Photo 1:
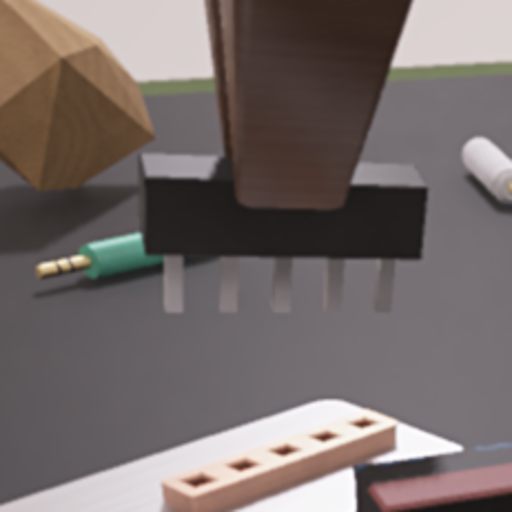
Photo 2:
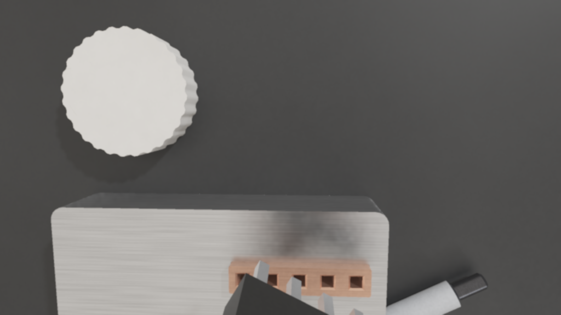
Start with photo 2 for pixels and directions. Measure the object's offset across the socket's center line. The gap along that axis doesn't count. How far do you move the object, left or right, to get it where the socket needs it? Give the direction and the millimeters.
6.2 mm left
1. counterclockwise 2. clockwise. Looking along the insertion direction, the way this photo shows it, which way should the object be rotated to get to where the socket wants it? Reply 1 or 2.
1
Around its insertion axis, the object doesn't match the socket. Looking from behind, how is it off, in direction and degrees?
Clockwise by 29.5°
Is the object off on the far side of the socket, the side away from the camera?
No
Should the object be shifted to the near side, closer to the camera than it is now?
No
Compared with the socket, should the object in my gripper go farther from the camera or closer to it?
It should go farther from the camera.
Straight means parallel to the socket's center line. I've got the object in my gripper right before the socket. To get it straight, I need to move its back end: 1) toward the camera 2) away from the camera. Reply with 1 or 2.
1
